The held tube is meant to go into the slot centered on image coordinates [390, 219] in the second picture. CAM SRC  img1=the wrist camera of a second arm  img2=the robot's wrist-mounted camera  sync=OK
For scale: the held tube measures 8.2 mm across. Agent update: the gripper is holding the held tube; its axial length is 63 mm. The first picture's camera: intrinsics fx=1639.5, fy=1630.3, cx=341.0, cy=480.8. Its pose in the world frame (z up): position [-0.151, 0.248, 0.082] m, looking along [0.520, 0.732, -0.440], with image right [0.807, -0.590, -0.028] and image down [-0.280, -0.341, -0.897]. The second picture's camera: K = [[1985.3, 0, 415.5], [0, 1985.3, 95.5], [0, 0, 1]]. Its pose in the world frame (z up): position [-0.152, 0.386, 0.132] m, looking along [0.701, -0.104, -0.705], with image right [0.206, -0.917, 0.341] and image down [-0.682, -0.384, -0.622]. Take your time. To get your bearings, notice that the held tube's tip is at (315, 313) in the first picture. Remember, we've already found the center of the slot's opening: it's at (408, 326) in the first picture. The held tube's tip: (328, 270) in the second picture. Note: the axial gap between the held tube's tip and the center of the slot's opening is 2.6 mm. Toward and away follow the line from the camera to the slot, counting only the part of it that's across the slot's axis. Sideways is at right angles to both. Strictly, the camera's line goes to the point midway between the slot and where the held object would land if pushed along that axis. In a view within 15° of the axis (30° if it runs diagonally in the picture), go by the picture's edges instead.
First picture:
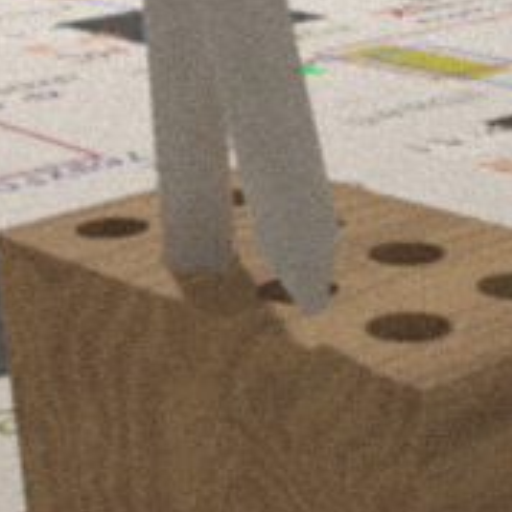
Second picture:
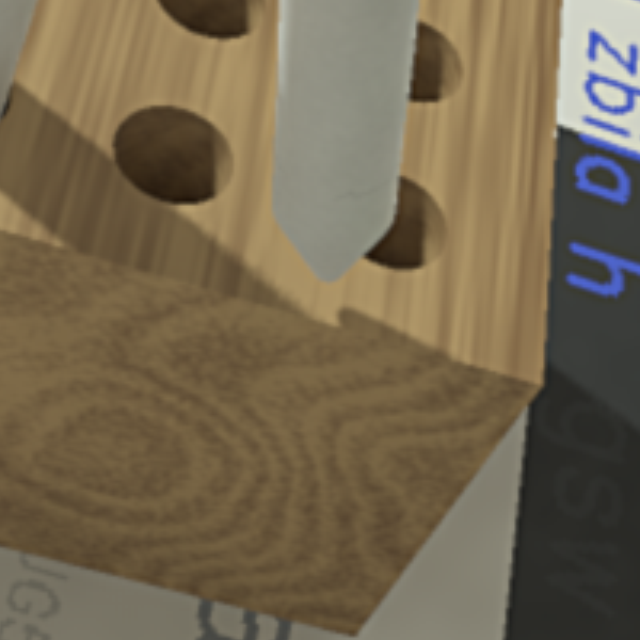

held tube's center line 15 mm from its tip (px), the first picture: (280, 161)
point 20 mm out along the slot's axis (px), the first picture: (406, 128)
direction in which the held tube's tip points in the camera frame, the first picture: [0.22, 0.94, 0.26]
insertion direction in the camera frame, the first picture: [0.03, 0.90, 0.44]
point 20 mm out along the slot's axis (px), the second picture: (490, 44)
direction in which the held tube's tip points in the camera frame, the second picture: [-0.08, 0.67, 0.74]
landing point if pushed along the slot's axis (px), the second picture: (316, 291)
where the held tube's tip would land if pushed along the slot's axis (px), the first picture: (316, 337)
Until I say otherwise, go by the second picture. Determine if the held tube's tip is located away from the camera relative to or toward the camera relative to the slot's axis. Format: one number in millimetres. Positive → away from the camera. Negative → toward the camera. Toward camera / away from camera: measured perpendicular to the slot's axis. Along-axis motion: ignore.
-9.2
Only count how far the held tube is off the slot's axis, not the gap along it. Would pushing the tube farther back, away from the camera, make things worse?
No
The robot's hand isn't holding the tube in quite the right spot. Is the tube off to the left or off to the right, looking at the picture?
It's off to the left.
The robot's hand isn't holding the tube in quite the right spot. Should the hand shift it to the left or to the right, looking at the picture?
It should shift it to the right.
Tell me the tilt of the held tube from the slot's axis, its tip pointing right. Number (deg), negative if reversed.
14
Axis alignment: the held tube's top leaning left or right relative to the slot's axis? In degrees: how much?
left, 14°
